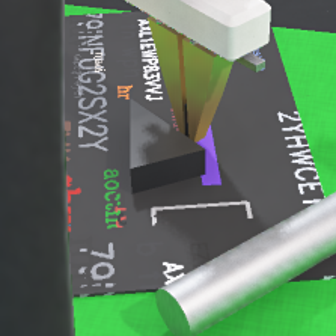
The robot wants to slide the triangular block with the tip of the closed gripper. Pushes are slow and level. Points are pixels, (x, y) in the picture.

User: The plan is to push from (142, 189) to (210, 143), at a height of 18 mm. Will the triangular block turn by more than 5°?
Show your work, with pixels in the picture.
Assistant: In the picture, it goes mostly right.
The center of mass is at (155, 150). Projected to the push's height, it's at (155, 142).
The push's line passes below the center of mass.
Pushing right, below the center of mass, turns it counterclockwise.
Answer: Yes.
